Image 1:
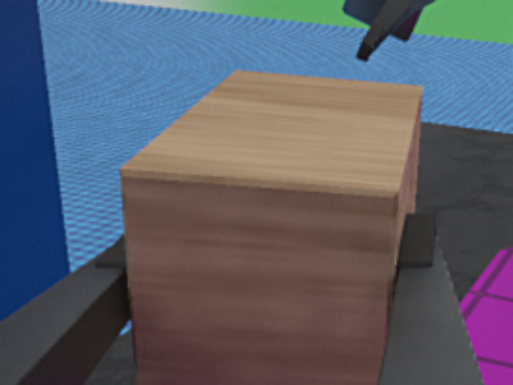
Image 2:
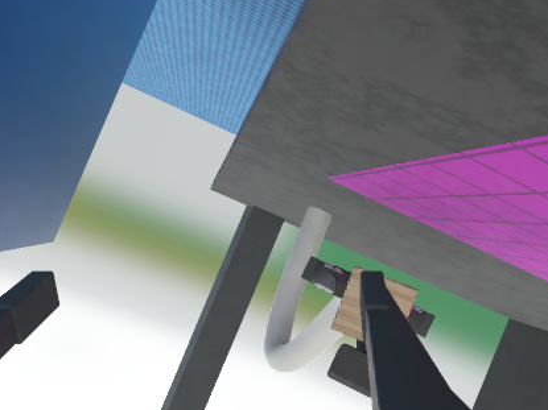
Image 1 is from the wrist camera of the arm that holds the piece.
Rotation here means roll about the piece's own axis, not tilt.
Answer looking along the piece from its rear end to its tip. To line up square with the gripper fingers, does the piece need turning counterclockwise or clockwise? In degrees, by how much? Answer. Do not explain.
Counterclockwise, 5°
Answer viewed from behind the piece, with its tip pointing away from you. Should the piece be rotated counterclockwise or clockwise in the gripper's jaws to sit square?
Counterclockwise
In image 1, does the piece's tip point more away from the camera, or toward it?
Away
